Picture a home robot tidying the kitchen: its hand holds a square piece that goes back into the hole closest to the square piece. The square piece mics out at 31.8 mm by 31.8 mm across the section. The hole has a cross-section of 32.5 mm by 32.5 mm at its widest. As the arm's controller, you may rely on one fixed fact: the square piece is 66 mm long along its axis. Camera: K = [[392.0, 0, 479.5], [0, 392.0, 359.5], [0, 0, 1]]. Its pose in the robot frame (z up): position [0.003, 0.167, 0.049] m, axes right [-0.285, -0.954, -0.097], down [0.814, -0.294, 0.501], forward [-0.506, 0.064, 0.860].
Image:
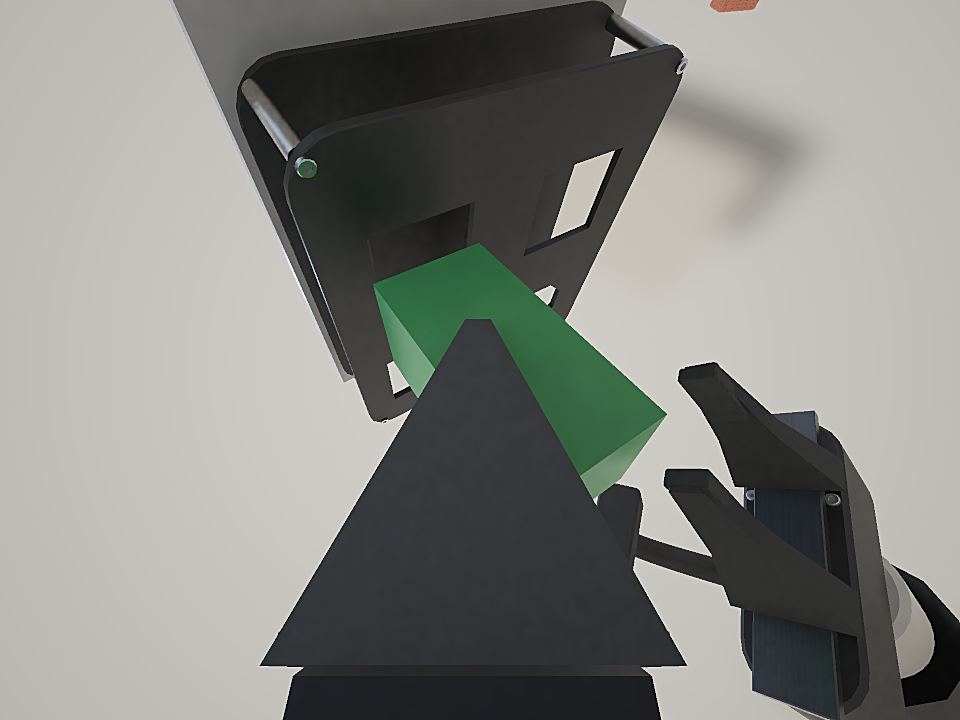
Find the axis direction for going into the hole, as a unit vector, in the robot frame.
[-0.64, 0.77, 0.00]
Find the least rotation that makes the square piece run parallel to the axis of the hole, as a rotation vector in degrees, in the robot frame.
[-8, -6, -1]
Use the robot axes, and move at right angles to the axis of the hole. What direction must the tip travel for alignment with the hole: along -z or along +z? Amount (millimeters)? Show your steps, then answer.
Move right ≈ 5.7 mm, along [-0.71, -0.59, -0.39]
Move to the far side ≈ 2.6 mm, along [-0.30, -0.25, 0.92]
z: 5.7 × -0.39 + 2.6 × 0.92 = 0.2 mm
=> +z, 0.2 mm
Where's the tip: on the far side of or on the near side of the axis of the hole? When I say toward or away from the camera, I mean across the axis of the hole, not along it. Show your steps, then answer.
Tip at (434, 306), hole at (425, 263)
Gap along the axis ≈ 16.3 mm
Pushed straight in, it lands at (407, 270)
Its miss has a component of 5.4 px to the near side
Scale that way ≈ 2.04 px/mm
Offset = 5.4 / 2.04 = 2.6 mm
=> Near side
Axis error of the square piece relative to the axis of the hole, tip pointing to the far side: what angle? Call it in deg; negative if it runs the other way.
10
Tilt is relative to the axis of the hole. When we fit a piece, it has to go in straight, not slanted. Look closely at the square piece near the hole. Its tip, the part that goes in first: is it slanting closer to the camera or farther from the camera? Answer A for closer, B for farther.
B
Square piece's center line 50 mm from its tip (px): (540, 433)
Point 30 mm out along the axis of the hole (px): (477, 331)
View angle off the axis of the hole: 52°
